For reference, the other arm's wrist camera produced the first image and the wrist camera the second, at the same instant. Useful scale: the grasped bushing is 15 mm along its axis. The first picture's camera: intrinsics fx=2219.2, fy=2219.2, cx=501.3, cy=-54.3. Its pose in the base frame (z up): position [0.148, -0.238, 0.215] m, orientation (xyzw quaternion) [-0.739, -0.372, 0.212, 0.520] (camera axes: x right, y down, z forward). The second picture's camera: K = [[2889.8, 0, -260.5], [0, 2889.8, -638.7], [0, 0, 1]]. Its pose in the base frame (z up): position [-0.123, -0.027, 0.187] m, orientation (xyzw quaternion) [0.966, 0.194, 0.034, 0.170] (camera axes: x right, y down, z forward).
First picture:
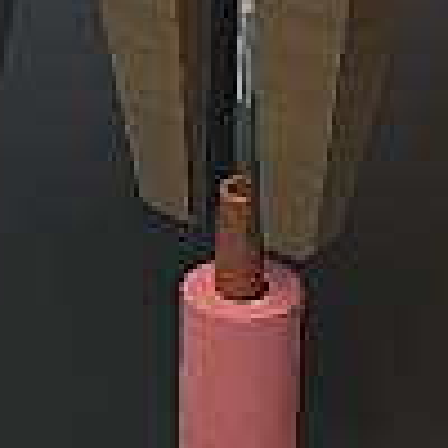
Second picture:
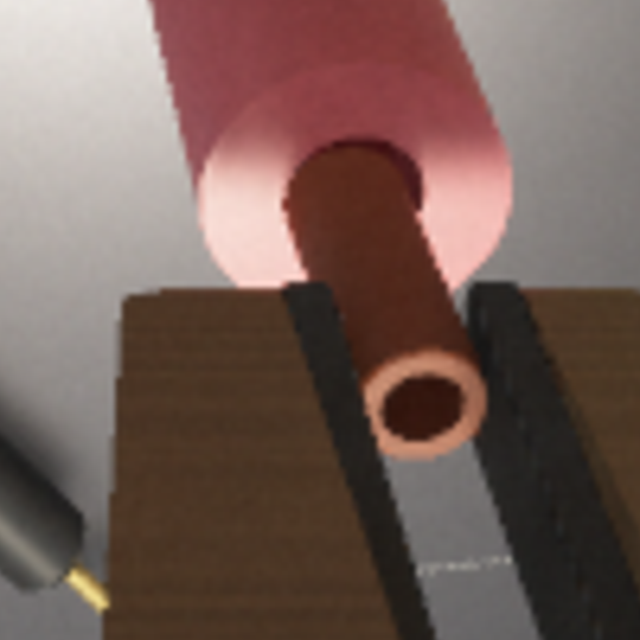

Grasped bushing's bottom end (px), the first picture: (238, 284)
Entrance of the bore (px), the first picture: (242, 288)
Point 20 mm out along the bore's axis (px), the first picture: (247, 150)
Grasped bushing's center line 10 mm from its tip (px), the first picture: (242, 218)
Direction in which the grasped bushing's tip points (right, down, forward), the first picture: [-0.10, 0.90, 0.42]
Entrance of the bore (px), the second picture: (355, 195)
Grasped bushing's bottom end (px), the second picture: (344, 199)
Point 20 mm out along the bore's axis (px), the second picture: (448, 477)
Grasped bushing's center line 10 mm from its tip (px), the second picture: (396, 337)
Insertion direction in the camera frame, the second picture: [0.00, -0.34, 0.94]
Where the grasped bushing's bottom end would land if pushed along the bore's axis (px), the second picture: (343, 195)
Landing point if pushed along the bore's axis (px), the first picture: (238, 286)

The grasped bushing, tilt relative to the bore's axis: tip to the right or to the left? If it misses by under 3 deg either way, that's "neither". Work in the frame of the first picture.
neither

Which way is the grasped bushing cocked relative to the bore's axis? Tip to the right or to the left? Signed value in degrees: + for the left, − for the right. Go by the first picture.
1

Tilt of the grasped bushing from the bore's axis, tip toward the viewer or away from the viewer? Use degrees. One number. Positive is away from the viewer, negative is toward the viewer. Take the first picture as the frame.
3

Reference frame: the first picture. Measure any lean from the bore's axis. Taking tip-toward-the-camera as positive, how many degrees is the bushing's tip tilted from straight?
-3 degrees
